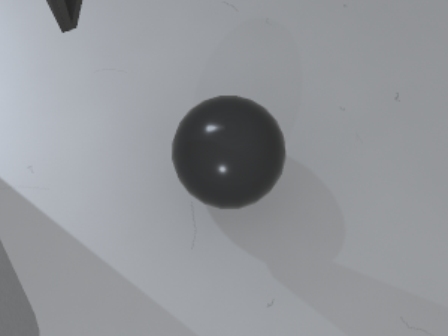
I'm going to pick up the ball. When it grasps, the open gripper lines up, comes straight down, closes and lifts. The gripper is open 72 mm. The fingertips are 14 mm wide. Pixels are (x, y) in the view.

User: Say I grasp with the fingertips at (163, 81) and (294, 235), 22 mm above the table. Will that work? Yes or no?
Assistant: Yes
